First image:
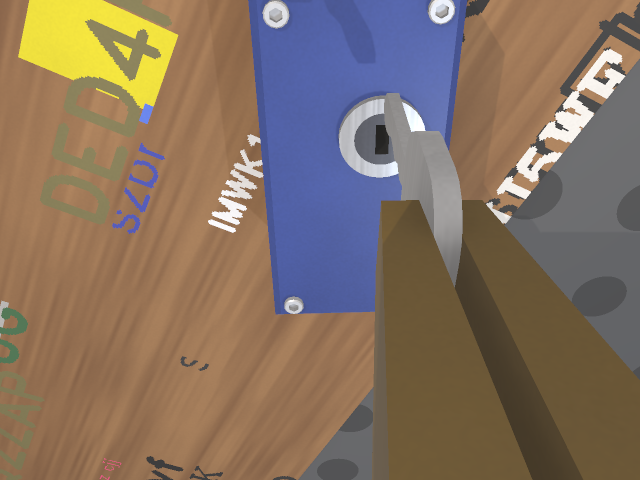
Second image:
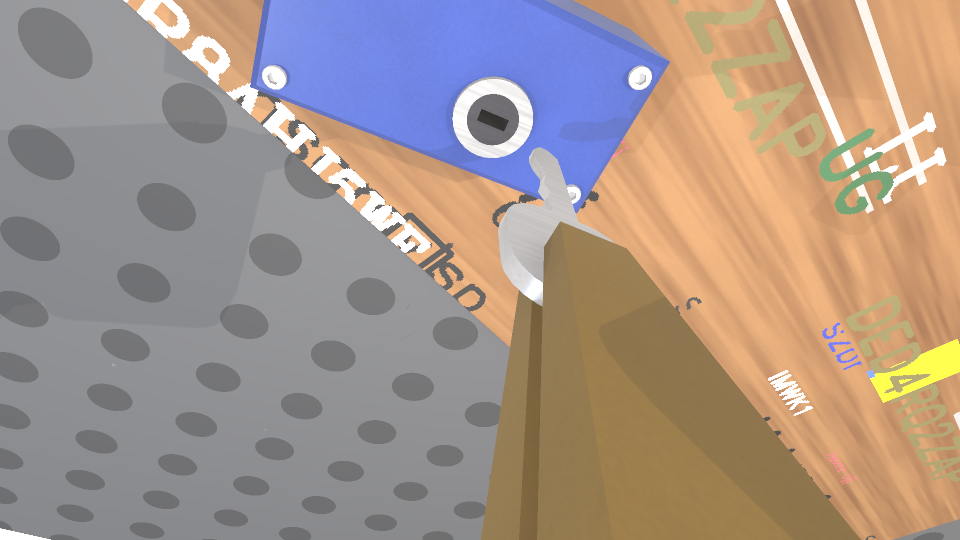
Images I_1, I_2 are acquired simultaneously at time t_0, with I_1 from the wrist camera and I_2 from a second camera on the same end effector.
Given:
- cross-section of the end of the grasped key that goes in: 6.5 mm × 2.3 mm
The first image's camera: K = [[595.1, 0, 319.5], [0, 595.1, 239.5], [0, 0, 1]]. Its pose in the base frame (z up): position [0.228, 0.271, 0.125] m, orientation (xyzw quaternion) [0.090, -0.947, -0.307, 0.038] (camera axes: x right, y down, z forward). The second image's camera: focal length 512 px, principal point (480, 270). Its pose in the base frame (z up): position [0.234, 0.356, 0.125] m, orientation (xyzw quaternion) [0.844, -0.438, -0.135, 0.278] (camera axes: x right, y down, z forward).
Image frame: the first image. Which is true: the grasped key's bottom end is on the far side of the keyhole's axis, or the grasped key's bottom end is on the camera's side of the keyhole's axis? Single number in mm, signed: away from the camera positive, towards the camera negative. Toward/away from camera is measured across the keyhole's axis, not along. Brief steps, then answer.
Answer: The first image: leading end at (390, 102), keyhole at (382, 139)
The second image: leading end at (541, 152), keyhole at (492, 120)
Let g be the gap along the axis, d the offset away from the first image's camera, and s the offset to the right in the first image
s ≈ 3.4 mm
In the first image it looks -6.8 mm out along the axis: 0.46 g + 0.89 d - 0.02 s = -6.8
In the second image it looks 10.3 mm across the axis (right is positive): -0.97 d - 0.25 s = 10.3
Solving: g = 7.6 mm, d = -11.5 mm
So: -11.5

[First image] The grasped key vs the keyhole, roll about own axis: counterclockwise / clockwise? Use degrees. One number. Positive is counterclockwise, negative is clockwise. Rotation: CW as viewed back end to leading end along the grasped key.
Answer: -1

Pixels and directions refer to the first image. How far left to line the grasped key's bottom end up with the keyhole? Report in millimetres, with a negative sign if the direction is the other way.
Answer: 3.4

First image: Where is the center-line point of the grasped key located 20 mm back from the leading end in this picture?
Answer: (402, 149)

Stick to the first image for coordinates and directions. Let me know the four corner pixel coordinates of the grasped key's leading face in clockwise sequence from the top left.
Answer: (384, 98), (396, 98), (395, 107), (383, 107)

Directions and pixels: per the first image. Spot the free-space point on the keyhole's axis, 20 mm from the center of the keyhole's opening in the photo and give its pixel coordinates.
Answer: (392, 186)

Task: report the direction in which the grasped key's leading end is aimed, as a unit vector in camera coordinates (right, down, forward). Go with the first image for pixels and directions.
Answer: [-0.02, -0.59, 0.81]

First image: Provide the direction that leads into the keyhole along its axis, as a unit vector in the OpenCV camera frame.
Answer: [-0.02, -0.59, 0.81]

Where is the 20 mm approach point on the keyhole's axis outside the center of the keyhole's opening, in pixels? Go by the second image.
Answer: (496, 154)

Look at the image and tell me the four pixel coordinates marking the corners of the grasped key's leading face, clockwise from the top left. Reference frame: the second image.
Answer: (539, 147), (547, 150), (542, 158), (534, 155)

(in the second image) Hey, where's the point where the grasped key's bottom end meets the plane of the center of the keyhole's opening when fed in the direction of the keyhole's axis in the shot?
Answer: (537, 140)

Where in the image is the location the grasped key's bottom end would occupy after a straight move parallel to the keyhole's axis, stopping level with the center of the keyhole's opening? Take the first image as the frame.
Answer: (385, 87)
